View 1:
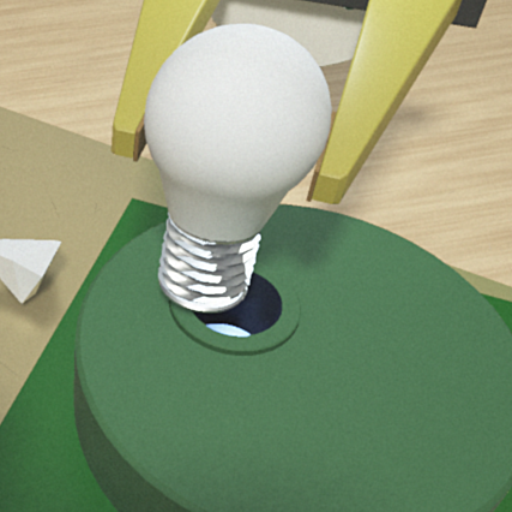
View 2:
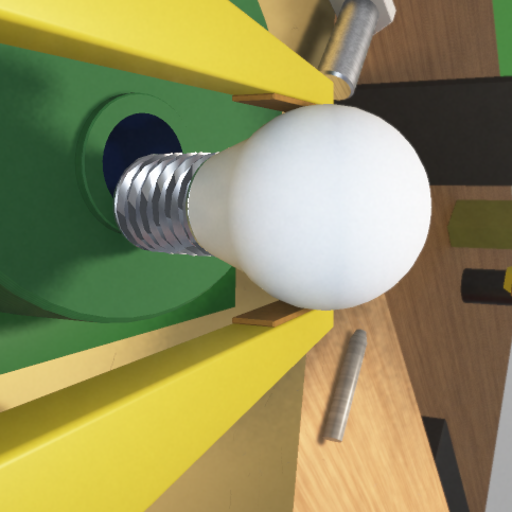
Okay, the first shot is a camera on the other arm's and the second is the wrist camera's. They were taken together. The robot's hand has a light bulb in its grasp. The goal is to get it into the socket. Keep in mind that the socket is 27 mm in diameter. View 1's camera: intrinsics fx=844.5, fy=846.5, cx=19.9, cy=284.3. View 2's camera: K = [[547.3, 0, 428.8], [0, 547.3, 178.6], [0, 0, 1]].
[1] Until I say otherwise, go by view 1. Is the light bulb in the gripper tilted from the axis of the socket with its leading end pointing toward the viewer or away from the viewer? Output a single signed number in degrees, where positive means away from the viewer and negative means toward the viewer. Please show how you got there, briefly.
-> If it were straight, the light bulb would be seen about 45° from end-on
It's seen about 51° from end-on
Its rear end leans 51 - 45 = 6° away from the viewer, so its leading end points toward the viewer
Answer: -6
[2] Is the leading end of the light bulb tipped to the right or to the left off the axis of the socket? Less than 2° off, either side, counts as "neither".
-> neither
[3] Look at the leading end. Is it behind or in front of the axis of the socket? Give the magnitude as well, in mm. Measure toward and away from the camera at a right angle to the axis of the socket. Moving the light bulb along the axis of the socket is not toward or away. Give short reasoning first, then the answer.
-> View 1: leading end at (201, 285), socket at (234, 300)
View 2: leading end at (155, 202), socket at (146, 164)
Let g be the gap along the axis, d the offset away from view 1's camera, and s the offset to the right in view 1
s ≈ -10.1 mm
In view 1 it looks 2.1 mm out along the axis: 0.69 g + 0.72 d + 0.02 s = 2.1
In view 2 it looks 1.7 mm out along the axis: 0.71 g - 0.7 d - 0.05 s = 1.7
Solving: g = 2.5 mm, d = 0.8 mm
Answer: Behind, 0.8 mm
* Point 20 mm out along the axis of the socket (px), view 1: (245, 250)
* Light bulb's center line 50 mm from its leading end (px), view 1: (232, 134)
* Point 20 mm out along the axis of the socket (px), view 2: (210, 163)
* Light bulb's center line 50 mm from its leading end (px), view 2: (313, 205)
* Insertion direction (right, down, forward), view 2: [-0.96, 0.00, 0.30]
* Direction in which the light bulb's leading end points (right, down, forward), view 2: [-0.91, 0.00, 0.41]
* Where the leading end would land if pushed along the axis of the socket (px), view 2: (147, 202)
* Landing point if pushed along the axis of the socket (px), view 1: (200, 291)
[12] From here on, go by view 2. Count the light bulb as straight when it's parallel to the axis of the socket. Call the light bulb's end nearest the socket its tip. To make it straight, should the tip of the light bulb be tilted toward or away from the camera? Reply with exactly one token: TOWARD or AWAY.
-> TOWARD
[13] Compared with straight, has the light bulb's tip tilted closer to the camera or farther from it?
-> Farther from the camera.
